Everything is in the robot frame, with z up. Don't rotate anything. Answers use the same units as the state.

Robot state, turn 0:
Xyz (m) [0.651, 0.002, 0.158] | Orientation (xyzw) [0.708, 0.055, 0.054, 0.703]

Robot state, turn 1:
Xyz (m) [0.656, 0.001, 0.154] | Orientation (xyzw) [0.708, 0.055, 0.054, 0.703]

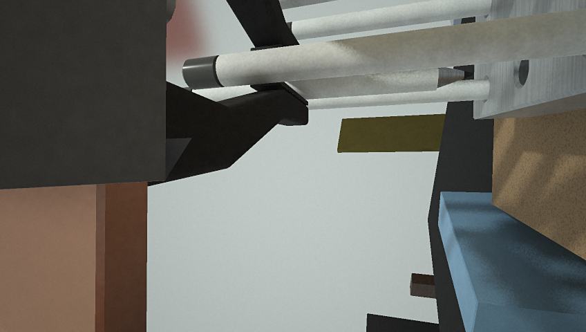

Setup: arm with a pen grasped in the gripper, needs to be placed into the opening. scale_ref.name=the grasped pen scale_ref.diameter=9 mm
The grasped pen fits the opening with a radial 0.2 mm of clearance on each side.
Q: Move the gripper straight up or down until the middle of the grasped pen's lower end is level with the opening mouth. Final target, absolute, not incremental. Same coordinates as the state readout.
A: [0.656, 0.001, 0.140]

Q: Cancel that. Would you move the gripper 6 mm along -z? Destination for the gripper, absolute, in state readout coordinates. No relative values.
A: [0.656, 0.001, 0.148]
